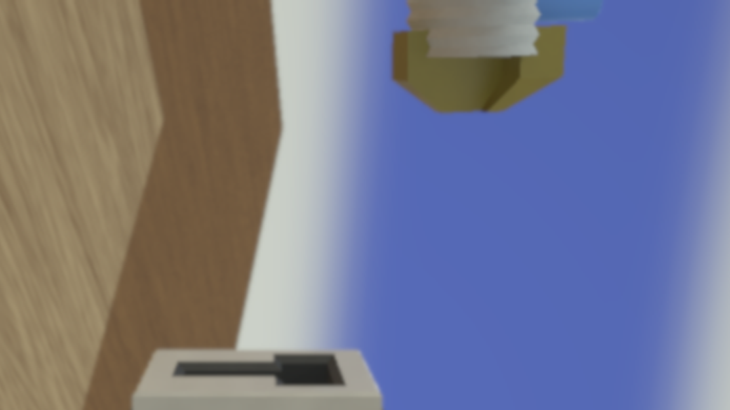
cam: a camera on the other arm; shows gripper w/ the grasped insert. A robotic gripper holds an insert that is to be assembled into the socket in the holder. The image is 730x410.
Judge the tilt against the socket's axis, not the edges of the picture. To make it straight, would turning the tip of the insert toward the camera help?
Yes

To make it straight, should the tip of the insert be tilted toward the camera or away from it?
The tip should be tilted 5° toward the camera.

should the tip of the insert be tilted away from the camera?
no

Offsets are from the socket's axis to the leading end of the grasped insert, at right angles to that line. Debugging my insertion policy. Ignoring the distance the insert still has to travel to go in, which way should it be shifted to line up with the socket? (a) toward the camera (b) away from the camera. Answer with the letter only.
a

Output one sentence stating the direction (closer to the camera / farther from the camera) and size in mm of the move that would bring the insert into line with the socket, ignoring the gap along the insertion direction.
Move it 17 mm closer to the camera.

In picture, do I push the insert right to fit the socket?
No

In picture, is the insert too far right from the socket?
Yes

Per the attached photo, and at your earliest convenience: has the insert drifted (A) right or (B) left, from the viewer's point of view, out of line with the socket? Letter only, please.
A
